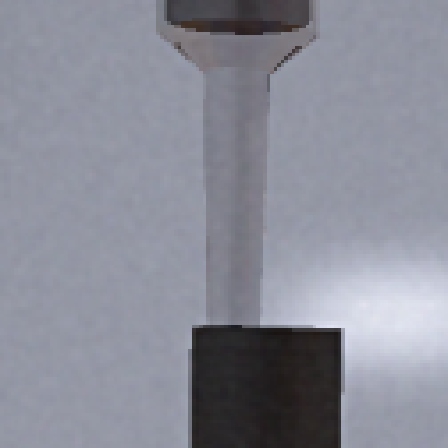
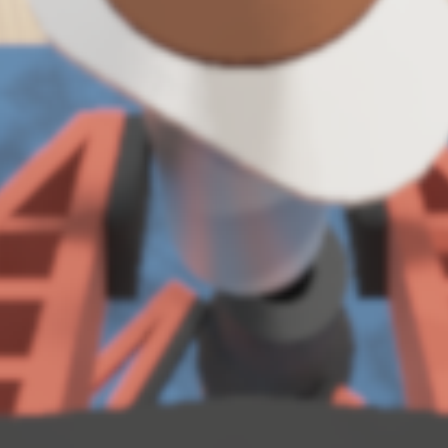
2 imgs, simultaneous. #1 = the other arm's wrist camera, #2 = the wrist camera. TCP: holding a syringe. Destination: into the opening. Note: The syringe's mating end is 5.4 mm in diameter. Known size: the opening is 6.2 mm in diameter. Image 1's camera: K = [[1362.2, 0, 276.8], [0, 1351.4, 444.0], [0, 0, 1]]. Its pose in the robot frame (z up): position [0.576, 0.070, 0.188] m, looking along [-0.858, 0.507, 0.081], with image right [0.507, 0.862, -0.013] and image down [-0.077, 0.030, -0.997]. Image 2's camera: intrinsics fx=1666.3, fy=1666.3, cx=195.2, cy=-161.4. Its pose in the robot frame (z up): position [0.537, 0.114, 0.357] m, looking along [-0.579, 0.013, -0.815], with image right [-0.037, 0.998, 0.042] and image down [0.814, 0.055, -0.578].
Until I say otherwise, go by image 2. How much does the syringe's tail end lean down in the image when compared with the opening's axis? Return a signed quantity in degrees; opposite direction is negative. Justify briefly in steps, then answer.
Tip at [247, 269]
50 mm back along its center line: [245, 121]
If it were straight, that would be at [246, 121]
The difference has a component of 0.0 px down in the image
At about 14.73 px/mm, that's 0.0 / 14.73 = 0.0 mm
Its tail end leans asin(0.0 / 50) = 0° that way
=> 0

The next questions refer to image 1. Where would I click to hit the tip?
[233, 325]

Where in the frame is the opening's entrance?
[267, 327]

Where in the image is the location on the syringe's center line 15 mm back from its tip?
[236, 140]

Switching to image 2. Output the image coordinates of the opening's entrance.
[281, 271]

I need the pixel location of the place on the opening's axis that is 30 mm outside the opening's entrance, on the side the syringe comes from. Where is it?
[288, 195]

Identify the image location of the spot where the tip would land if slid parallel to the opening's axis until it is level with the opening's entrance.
[247, 269]

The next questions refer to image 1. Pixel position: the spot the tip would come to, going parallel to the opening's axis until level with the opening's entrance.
[233, 326]
